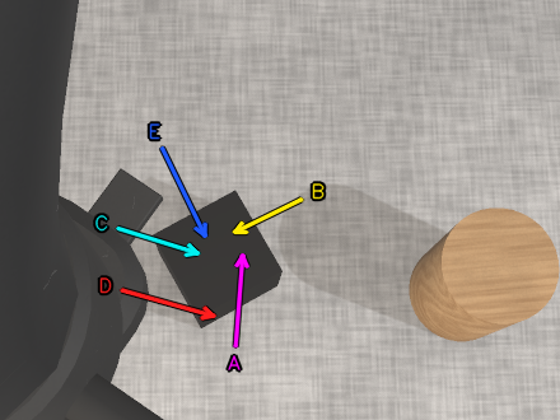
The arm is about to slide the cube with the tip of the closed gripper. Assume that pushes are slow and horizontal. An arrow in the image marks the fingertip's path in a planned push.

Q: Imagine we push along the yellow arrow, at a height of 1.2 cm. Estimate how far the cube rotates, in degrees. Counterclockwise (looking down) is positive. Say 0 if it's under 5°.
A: 24
